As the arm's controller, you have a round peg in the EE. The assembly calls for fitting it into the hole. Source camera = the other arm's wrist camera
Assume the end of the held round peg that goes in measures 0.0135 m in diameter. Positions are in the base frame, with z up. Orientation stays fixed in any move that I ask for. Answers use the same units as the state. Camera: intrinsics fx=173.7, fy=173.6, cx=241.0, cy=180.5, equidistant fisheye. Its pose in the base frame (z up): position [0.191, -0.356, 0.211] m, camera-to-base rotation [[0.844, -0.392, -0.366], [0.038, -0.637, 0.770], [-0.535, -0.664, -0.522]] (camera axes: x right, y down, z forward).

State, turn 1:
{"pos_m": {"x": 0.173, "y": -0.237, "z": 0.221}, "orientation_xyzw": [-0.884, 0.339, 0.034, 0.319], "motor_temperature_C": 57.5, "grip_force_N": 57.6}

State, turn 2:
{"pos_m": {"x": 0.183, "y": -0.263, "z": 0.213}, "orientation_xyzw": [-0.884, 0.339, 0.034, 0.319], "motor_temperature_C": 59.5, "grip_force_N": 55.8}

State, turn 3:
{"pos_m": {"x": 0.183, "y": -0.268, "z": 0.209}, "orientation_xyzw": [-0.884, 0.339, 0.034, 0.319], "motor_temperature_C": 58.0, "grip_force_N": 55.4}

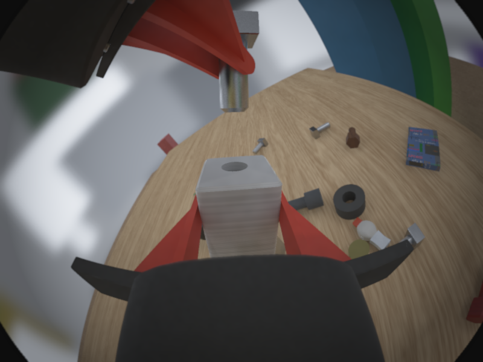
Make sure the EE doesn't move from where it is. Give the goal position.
{"x": 0.183, "y": -0.268, "z": 0.209}
